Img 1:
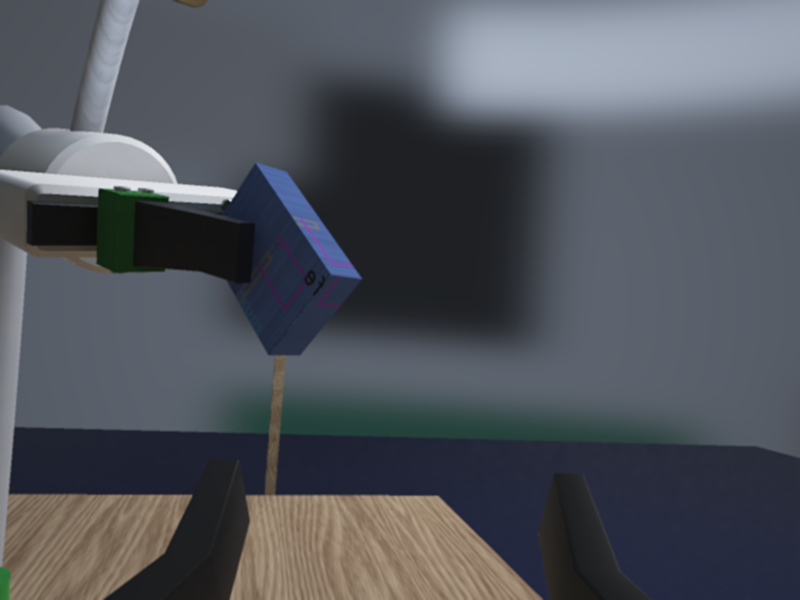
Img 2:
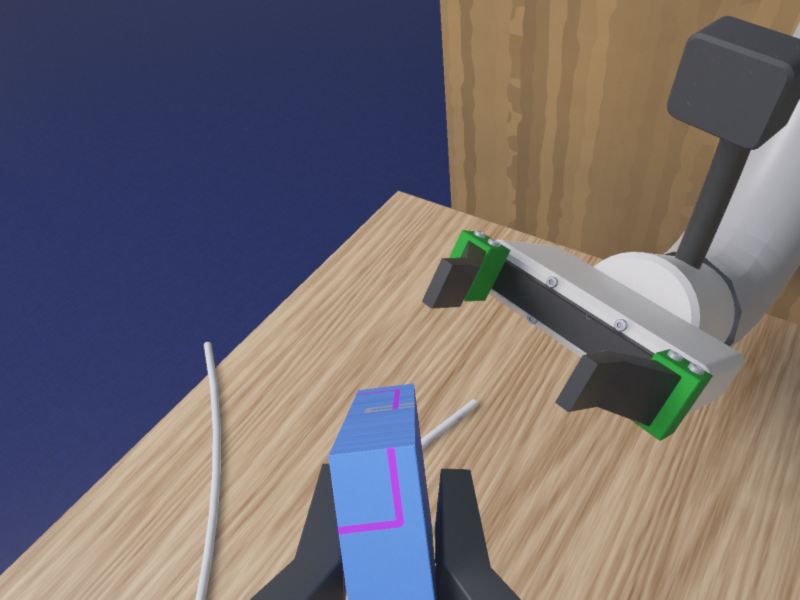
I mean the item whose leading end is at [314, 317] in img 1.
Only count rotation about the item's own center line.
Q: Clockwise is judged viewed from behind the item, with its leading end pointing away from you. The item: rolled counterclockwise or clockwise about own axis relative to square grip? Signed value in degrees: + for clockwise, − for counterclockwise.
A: -9.5
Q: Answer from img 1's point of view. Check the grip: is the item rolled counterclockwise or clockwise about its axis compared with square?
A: clockwise
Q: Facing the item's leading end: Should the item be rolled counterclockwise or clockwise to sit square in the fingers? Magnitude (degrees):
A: counterclockwise, 9.5°
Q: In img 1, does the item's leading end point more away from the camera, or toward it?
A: toward
